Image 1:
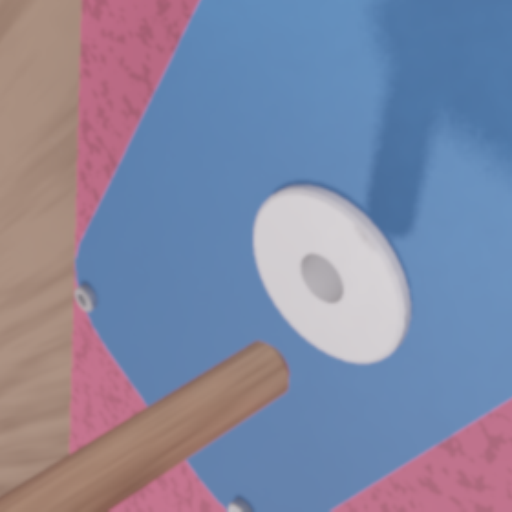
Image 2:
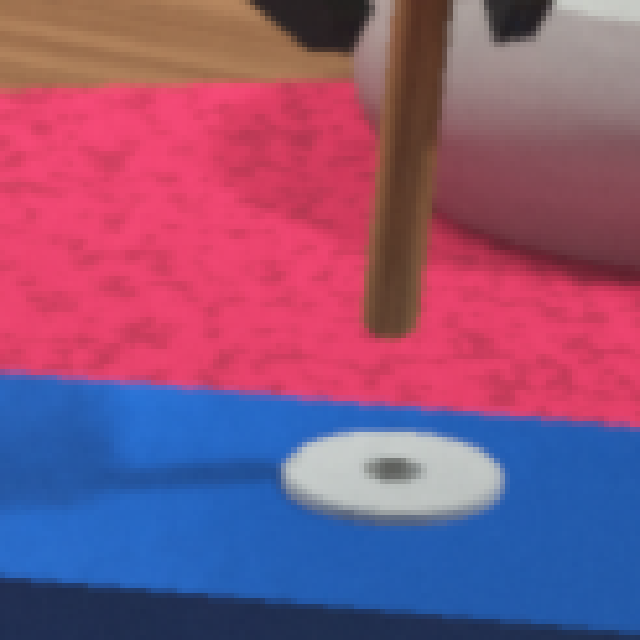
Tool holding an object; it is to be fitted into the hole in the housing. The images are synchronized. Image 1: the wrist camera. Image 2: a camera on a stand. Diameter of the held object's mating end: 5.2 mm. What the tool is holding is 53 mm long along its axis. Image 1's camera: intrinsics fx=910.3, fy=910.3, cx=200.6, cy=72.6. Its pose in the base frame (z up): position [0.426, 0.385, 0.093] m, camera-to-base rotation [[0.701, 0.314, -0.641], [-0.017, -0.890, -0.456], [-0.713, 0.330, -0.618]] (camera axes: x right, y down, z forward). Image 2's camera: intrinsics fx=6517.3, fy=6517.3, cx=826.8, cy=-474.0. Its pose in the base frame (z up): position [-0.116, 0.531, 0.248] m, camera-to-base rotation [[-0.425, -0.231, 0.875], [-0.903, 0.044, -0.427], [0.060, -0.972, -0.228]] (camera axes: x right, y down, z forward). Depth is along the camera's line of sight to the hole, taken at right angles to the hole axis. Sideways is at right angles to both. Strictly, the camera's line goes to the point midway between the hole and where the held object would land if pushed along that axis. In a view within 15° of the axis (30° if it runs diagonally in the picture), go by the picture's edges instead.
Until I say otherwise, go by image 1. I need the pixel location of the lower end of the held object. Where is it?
x=276, y=362
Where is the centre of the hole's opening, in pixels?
x=321, y=278
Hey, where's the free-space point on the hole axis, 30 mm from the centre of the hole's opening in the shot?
x=86, y=453
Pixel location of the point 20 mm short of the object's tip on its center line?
x=89, y=482
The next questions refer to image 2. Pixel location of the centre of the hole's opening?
x=393, y=469
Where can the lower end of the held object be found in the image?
x=389, y=332
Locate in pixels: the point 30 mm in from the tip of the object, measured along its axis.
x=421, y=20
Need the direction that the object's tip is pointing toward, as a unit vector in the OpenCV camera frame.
[-0.11, 0.94, 0.32]
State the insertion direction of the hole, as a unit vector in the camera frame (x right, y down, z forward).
[-0.06, 0.97, 0.23]
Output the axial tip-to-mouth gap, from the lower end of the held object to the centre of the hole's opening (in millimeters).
11 mm
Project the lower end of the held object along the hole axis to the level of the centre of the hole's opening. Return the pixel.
x=383, y=452
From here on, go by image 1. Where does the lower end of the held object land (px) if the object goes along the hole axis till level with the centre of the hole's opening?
x=352, y=301
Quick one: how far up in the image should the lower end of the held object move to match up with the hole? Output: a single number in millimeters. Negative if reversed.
4
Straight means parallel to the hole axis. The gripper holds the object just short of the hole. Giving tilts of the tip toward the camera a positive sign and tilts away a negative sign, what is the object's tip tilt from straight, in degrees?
+4°
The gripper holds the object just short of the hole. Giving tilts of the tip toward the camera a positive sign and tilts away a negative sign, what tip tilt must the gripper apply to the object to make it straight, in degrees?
-4°
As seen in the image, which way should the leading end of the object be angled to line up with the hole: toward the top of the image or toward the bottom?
top
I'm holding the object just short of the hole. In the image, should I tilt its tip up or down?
Up
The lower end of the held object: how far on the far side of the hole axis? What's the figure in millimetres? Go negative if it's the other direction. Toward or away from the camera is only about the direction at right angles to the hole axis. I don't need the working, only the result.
-2
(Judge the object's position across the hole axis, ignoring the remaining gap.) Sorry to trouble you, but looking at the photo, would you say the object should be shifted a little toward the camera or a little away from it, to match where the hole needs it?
away
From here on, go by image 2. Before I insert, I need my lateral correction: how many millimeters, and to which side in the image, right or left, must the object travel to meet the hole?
1 mm, right
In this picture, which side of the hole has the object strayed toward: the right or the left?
It has strayed toward the left.
